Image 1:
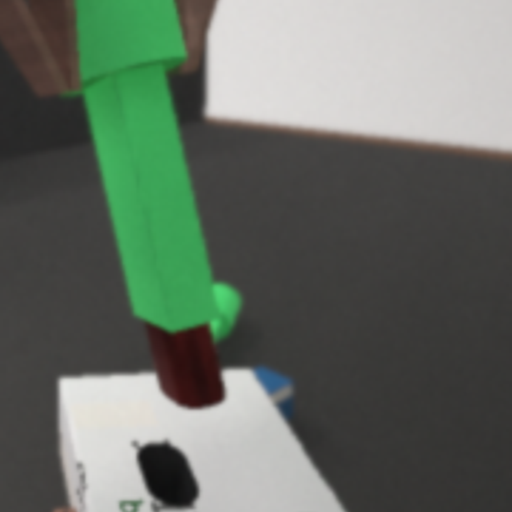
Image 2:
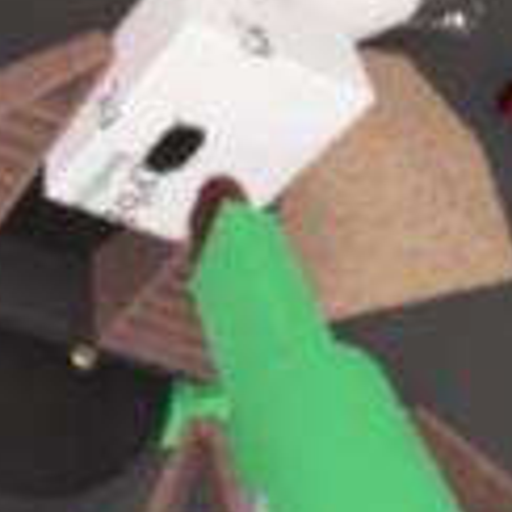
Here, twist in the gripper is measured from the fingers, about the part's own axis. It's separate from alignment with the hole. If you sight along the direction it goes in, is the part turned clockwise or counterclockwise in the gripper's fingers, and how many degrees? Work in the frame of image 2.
Clockwise, 19 degrees
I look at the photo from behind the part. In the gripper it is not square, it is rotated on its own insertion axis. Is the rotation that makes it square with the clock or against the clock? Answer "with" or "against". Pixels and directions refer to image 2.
against
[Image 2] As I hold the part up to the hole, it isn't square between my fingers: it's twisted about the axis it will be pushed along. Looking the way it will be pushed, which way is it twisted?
Clockwise
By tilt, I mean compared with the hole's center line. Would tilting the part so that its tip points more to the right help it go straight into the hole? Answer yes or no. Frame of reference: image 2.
yes
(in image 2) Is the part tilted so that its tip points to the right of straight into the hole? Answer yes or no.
no
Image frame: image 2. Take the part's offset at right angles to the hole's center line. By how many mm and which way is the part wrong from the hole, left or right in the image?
4.3 mm right
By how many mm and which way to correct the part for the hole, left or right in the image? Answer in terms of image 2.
4.3 mm left
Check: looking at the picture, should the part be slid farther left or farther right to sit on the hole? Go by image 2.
Farther left
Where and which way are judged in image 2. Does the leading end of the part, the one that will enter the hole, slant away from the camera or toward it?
away
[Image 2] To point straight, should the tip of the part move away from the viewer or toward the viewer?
toward
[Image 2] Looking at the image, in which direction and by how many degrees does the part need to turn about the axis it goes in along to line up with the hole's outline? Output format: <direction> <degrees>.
clockwise 10
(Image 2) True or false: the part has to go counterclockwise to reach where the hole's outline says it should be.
False.
